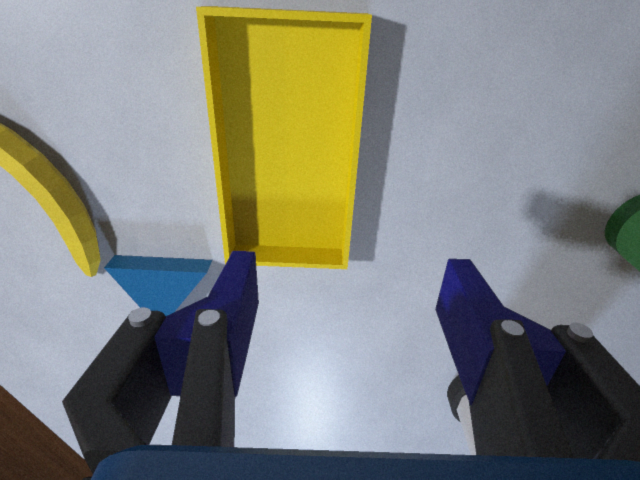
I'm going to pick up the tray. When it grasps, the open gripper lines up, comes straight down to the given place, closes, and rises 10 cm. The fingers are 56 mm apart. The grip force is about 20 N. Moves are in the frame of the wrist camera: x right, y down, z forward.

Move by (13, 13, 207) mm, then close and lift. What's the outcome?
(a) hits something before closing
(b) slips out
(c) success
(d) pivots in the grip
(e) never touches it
e

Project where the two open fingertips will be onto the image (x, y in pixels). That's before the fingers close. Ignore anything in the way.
(313, 269) and (379, 272)

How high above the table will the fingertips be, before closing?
11 mm

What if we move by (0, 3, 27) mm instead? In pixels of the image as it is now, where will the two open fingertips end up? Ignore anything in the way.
(268, 279) and (418, 284)

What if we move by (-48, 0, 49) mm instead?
(165, 267) and (294, 272)

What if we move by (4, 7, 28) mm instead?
(279, 289) and (427, 294)

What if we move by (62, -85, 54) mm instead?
(415, 76) and (541, 80)
